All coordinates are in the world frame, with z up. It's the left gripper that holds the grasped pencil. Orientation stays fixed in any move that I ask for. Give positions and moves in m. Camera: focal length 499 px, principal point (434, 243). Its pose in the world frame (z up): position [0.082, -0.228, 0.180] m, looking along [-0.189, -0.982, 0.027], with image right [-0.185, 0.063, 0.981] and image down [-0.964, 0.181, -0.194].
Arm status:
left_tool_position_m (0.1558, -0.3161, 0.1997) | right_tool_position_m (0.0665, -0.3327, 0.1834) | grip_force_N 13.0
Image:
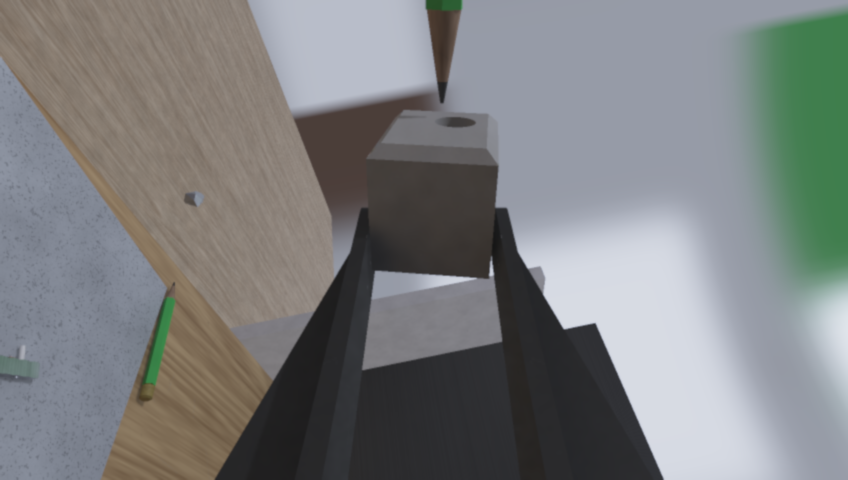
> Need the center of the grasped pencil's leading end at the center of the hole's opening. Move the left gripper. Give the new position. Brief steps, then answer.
Now at (0.1558, -0.3161, 0.1997)
Move by (-0.0044, 0.0032, 0.0017)
x: 0.1558 - 0.0044 = 0.1514
y: -0.3161 + 0.0032 = -0.3129
z: 0.1997 + 0.0017 = 0.2014
Answer: (0.1514, -0.3129, 0.2014)
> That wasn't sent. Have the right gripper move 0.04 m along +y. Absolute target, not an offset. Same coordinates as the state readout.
(0.0665, -0.2927, 0.1834)
